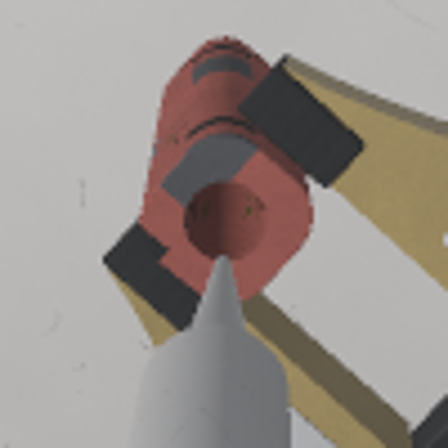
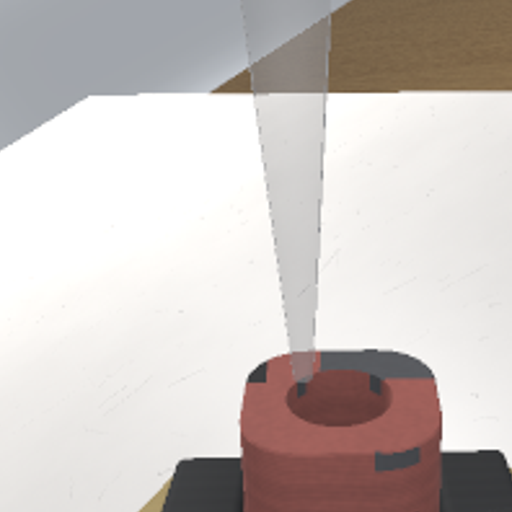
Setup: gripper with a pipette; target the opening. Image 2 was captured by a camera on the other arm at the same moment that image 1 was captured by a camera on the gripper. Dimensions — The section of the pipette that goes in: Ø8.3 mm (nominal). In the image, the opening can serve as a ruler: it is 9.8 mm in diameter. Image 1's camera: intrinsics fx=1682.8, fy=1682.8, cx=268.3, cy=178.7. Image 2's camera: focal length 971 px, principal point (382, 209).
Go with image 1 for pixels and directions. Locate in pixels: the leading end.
(223, 262)

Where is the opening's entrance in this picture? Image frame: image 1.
(225, 221)

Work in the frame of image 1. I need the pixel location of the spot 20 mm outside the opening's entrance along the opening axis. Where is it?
(226, 271)

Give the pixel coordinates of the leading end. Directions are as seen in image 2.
(303, 378)

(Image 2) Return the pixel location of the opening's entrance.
(339, 396)

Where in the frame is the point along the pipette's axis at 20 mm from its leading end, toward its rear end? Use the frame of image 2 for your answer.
(293, 160)

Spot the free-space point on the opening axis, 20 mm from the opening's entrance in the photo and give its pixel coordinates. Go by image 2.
(336, 190)

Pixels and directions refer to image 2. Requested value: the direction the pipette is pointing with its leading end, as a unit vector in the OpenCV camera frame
[0.01, 0.94, 0.34]

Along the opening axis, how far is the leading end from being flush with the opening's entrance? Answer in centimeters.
0.34 cm

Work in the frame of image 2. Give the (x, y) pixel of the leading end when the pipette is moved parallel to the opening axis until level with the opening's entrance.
(304, 411)

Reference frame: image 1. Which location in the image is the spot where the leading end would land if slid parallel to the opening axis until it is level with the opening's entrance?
(223, 253)

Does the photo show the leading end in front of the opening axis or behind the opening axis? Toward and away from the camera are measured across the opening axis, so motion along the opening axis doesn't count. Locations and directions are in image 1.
Behind

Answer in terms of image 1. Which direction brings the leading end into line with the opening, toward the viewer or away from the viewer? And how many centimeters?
0.40 cm toward

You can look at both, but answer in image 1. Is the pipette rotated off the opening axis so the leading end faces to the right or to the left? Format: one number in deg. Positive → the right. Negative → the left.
1

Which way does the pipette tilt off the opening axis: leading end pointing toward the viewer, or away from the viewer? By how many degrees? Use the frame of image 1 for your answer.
0°
